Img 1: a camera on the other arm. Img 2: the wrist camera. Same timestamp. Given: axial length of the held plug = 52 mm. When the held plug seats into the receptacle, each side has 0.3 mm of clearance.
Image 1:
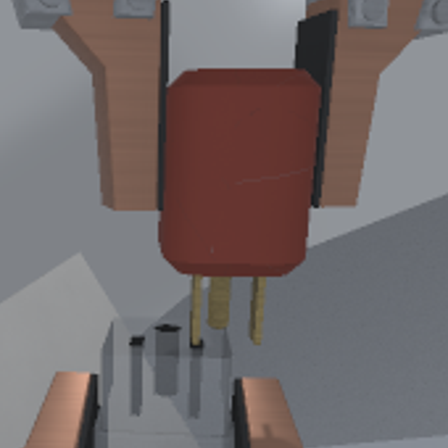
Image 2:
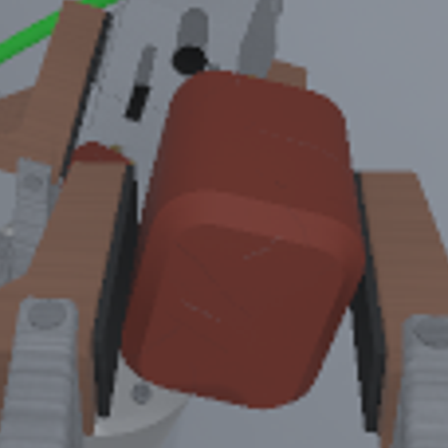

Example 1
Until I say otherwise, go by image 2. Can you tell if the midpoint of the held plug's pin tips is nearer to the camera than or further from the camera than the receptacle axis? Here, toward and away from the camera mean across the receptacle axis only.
Further
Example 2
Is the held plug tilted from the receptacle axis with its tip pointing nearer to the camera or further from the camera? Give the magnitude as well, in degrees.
0 degrees
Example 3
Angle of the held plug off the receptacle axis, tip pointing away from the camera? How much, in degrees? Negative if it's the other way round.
0
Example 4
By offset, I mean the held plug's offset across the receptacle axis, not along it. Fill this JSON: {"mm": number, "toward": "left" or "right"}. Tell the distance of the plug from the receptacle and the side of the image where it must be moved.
{"mm": 11.2, "toward": "left"}
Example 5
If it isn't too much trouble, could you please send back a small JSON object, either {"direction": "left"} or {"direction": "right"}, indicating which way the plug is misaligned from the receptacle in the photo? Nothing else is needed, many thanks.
{"direction": "right"}
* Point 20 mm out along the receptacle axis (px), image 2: (170, 152)
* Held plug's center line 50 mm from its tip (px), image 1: (234, 89)
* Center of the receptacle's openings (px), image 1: (167, 335)
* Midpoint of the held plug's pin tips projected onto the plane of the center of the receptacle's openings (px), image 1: (220, 337)
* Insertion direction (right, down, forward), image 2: [0.10, -0.52, 0.85]
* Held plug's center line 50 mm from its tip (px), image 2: (236, 310)
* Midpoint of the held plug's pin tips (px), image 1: (221, 334)
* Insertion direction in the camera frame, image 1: [0.00, 0.96, 0.29]
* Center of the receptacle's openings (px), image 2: (179, 89)
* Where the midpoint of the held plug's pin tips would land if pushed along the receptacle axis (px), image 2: (242, 110)
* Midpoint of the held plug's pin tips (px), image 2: (242, 113)
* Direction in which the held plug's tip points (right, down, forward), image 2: [0.10, -0.52, 0.85]
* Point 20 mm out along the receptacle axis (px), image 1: (170, 245)
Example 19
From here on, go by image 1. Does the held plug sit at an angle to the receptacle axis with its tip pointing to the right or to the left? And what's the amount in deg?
0 degrees
